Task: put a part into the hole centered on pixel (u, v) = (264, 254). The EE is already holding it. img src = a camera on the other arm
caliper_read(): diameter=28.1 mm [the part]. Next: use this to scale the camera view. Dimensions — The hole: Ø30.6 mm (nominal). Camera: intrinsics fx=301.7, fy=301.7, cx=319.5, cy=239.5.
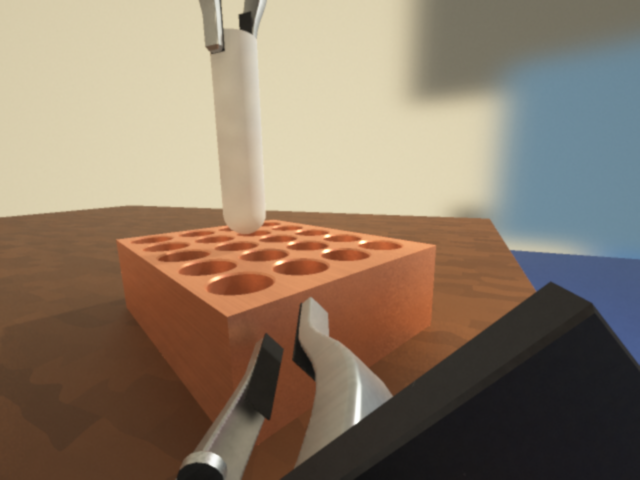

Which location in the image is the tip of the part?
[246, 233]
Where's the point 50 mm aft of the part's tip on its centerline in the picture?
[241, 158]
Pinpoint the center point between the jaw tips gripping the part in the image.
[234, 61]
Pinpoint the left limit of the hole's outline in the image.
[239, 256]
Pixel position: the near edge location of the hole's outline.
[265, 260]
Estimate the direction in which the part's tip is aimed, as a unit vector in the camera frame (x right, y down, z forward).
[0.02, 0.98, 0.20]
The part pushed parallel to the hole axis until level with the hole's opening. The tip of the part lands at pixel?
[247, 248]
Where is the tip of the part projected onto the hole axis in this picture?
[263, 238]
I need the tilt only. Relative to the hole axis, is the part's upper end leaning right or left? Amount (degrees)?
0°
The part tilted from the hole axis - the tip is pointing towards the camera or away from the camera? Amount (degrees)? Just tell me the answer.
0°
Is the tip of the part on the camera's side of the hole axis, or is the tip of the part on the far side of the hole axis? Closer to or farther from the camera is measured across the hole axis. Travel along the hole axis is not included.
far side
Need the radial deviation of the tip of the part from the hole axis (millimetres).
23.3 mm
